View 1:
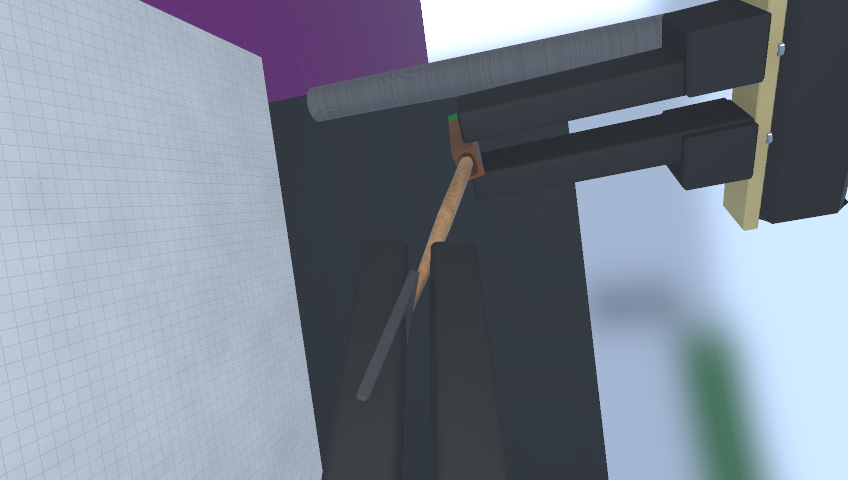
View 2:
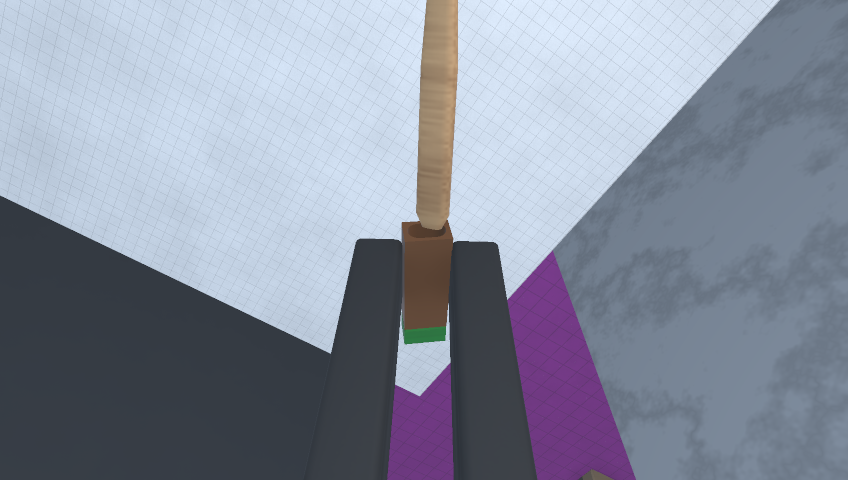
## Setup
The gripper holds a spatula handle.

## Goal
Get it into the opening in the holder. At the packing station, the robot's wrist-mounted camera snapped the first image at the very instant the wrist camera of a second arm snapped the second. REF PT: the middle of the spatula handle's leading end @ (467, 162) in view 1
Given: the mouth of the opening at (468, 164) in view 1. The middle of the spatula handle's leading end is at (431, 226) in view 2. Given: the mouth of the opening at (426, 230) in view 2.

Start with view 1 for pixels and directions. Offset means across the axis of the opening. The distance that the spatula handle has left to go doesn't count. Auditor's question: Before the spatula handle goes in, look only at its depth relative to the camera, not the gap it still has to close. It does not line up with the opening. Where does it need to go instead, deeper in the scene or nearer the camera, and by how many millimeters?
Deeper in the scene, 1.4 mm
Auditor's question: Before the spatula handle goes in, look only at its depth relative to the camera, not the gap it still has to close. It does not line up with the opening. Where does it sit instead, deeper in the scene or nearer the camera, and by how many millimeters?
Nearer the camera, 1.4 mm
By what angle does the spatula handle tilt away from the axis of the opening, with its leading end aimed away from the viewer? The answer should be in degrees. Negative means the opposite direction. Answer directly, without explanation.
-1
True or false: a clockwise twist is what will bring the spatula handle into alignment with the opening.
False
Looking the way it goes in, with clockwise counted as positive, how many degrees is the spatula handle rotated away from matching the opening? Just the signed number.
+32
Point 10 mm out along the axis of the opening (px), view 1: (470, 175)
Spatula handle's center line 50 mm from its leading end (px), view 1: (438, 234)
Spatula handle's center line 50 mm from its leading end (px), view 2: (440, 36)
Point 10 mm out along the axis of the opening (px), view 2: (427, 201)
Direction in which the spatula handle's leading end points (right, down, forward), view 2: [-0.03, 0.91, 0.40]
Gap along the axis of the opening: 1.1 mm
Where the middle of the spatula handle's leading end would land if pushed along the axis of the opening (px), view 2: (431, 229)
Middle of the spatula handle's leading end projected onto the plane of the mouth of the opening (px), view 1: (467, 161)
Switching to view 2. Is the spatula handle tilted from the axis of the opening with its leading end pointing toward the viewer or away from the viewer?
Toward
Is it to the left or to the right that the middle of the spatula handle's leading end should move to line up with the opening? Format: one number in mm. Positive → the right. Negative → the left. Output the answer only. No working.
-1.4
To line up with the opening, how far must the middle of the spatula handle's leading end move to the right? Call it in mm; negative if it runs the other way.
-1.4
